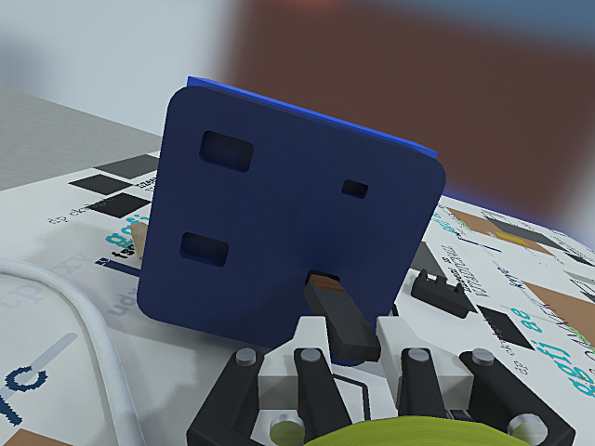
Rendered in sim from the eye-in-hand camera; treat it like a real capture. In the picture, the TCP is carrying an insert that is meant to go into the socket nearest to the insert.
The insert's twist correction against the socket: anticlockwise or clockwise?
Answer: The twist correction is anticlockwise.

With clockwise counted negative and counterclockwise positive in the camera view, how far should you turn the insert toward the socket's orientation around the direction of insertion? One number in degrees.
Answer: +4°

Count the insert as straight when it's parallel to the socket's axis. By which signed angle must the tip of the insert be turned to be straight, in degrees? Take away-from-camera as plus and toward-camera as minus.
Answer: +7°

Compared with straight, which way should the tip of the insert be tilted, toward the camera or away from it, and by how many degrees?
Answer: Away from the camera, 7°

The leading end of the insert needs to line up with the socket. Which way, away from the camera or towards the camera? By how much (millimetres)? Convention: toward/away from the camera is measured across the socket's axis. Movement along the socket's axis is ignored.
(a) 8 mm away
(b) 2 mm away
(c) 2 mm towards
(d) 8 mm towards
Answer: b

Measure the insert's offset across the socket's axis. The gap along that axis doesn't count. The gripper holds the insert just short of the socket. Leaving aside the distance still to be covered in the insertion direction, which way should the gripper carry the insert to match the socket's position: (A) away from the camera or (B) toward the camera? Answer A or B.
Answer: A

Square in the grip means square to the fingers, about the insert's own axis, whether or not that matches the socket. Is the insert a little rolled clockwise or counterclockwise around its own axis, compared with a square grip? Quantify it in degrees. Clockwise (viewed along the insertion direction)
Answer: 21° clockwise
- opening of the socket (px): (322, 281)
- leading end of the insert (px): (318, 280)
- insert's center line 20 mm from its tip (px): (338, 314)
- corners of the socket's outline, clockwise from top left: (309, 268), (340, 276), (334, 293), (303, 285)
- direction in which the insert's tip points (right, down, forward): [-0.27, -0.40, 0.88]
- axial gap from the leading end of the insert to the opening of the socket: 4 mm
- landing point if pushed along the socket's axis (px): (317, 275)
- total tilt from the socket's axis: 17°
